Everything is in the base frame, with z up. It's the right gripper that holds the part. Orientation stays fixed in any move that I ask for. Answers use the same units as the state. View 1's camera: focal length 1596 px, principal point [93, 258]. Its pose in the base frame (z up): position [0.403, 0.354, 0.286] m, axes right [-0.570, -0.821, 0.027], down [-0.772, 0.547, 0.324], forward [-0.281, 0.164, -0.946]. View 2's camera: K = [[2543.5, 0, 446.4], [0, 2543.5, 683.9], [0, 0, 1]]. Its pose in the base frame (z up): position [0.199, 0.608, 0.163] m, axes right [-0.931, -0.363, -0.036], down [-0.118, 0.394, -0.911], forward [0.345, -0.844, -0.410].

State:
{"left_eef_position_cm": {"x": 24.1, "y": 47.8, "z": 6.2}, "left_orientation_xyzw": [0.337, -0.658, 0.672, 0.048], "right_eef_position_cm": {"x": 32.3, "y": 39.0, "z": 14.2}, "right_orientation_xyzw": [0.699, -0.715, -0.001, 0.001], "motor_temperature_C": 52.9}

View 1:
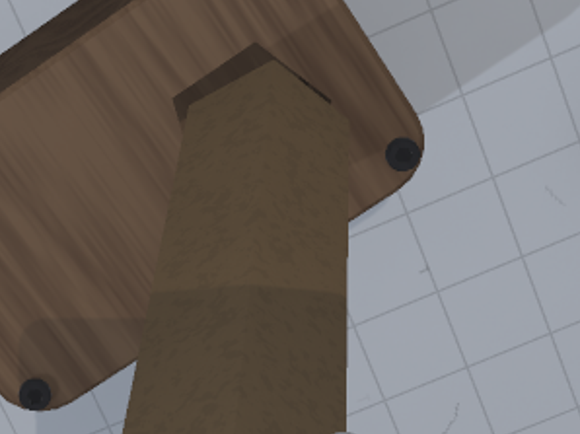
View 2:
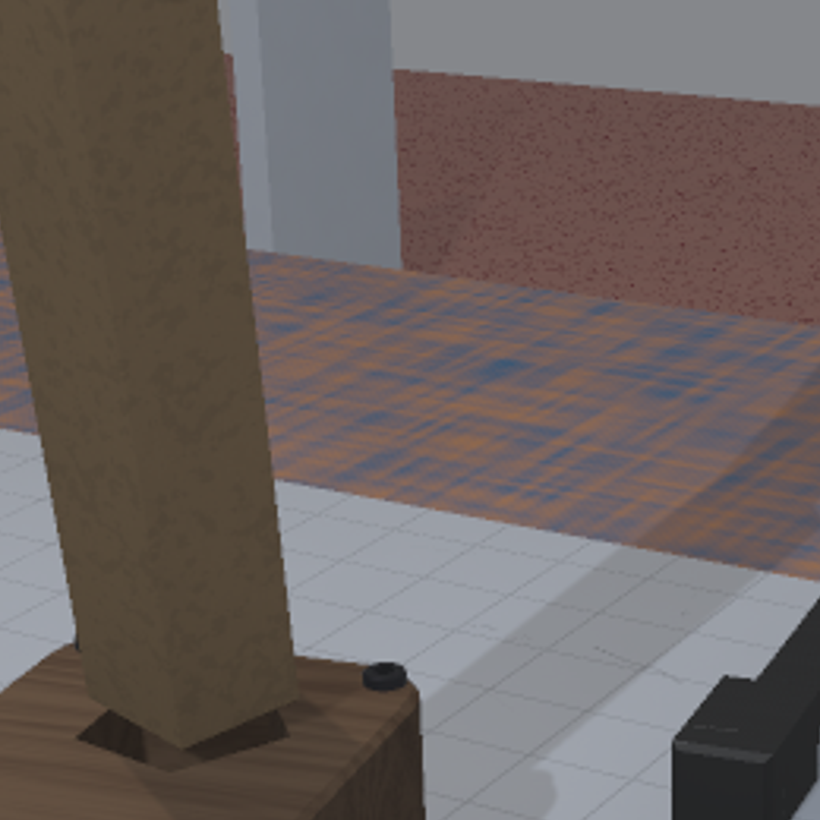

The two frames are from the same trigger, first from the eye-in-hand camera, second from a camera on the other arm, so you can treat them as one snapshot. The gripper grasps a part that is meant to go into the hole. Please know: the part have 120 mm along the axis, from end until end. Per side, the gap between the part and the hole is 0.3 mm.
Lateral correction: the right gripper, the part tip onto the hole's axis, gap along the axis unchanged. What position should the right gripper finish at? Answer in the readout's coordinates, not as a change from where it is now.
{"x": 32.4, "y": 39.2, "z": 14.2}
